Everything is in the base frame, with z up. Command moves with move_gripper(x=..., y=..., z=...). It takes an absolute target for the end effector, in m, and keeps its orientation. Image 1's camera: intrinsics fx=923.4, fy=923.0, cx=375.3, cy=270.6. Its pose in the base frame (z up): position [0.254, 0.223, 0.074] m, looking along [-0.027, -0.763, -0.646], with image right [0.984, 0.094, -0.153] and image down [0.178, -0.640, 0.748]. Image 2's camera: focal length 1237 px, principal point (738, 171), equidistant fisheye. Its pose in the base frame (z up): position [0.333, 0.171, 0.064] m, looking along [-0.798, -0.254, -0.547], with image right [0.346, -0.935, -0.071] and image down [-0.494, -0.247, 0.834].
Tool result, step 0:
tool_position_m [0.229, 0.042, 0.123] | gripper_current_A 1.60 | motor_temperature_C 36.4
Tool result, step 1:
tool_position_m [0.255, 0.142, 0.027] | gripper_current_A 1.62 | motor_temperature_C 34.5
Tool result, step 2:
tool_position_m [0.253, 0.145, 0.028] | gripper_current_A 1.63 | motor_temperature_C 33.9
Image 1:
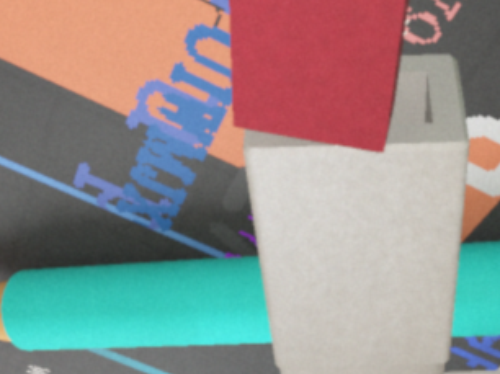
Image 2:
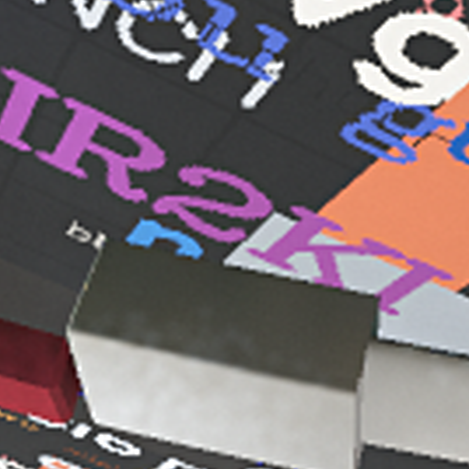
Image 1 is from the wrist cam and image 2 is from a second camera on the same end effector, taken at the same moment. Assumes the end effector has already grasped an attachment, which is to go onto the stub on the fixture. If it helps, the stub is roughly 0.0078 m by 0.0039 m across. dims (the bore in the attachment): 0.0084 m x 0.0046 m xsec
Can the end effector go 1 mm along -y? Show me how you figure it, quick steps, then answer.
Now at [0.253, 0.145, 0.028]
Move by [0.000, -0.001, 0.000]
x: 0.253 + 0.000 = 0.253
y: 0.145 - 0.001 = 0.144
z: 0.028 + 0.000 = 0.028
Answer: move_gripper(x=0.253, y=0.144, z=0.028)
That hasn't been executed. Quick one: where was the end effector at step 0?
[0.229, 0.042, 0.123]
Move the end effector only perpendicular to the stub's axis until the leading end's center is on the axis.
move_gripper(x=0.251, y=0.145, z=0.032)
